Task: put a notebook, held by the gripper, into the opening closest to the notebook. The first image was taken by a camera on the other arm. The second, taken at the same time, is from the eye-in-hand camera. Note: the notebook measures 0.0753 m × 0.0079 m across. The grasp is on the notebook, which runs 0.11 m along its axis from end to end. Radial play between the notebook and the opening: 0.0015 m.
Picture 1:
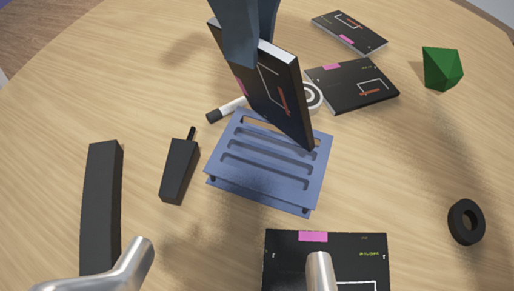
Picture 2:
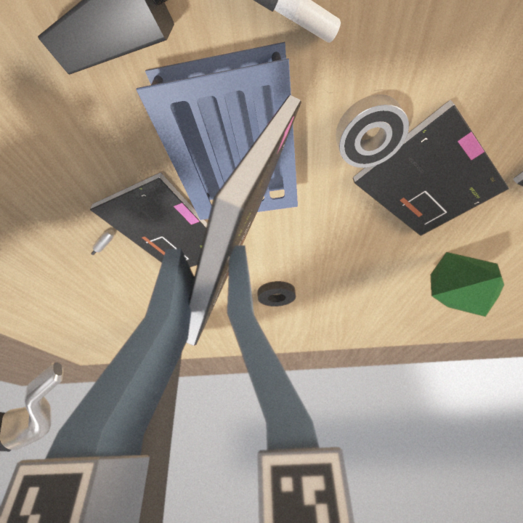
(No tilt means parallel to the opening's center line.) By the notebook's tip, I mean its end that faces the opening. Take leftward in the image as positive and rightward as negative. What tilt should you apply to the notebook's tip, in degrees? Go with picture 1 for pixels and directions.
16.2°
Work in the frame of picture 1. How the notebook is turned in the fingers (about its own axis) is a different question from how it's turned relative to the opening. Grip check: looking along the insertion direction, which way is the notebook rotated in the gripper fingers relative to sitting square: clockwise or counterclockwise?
Clockwise
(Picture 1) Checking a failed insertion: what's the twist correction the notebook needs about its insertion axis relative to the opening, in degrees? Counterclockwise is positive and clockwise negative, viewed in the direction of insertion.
26.8°
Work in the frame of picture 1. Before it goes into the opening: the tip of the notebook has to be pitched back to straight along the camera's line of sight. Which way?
Toward the lens
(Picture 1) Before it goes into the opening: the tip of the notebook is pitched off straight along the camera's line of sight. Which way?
Away from the lens
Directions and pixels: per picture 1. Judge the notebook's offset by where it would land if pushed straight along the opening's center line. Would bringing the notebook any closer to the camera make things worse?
Yes
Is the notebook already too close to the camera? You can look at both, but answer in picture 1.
Yes
